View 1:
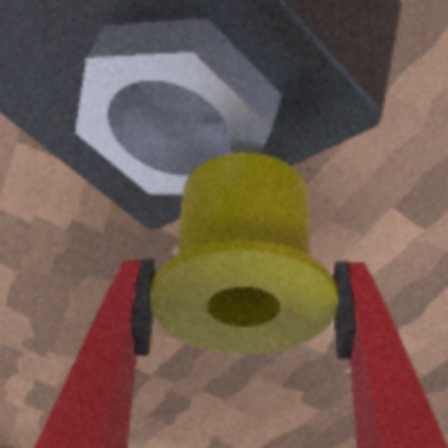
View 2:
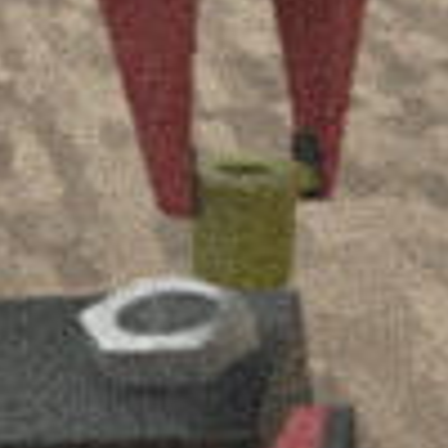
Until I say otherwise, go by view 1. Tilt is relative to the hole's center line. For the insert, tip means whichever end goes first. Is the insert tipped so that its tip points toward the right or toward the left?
Its tip points toward the left.
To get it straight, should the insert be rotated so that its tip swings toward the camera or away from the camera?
Toward the camera
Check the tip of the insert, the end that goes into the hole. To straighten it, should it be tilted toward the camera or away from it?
Toward the camera
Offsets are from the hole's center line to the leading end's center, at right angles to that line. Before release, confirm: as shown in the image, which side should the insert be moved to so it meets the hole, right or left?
Left
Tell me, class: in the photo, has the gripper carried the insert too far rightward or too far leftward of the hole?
It has carried it too far rightward.
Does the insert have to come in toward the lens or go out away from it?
in
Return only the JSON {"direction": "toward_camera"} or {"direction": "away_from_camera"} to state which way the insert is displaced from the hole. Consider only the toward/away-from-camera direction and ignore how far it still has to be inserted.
{"direction": "away_from_camera"}
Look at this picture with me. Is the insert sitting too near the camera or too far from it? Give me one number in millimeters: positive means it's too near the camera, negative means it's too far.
-4 mm
